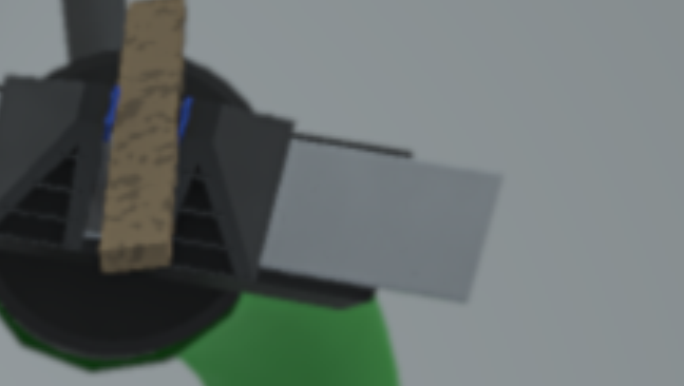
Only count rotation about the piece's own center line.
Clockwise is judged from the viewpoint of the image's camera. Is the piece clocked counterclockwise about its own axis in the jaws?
Yes
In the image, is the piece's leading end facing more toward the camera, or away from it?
Toward
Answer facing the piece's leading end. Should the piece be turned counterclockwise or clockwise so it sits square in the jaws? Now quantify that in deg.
Clockwise, 18°
